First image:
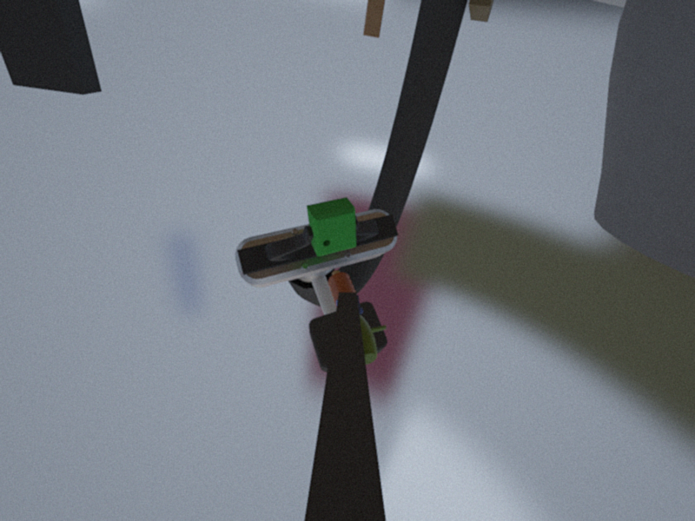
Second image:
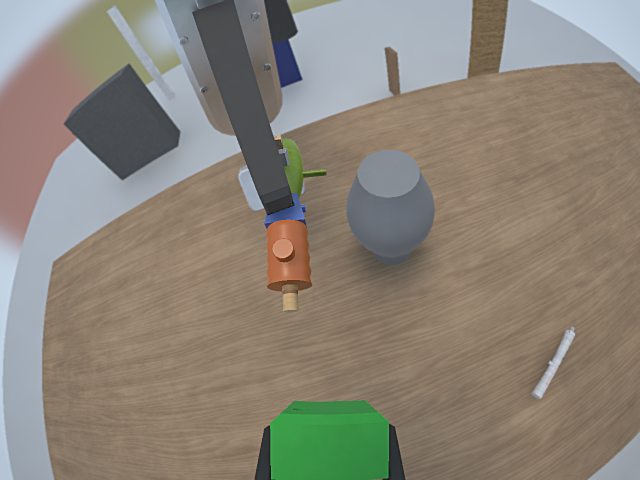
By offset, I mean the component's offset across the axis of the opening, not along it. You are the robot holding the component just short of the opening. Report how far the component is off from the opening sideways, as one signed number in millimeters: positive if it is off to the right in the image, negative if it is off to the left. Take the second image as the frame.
-3 mm

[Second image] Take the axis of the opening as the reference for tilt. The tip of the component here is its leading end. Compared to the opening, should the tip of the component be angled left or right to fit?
Left.

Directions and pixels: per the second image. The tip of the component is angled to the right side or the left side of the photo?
It is angled to the right side.

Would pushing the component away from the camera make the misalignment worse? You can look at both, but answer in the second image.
No

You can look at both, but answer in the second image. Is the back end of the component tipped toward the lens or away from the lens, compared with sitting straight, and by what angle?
Toward the lens, 2°

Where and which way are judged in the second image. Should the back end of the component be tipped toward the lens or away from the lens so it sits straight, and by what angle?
Away from the lens, 2°

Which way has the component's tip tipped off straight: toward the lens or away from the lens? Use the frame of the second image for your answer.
Away from the lens, by 2°.
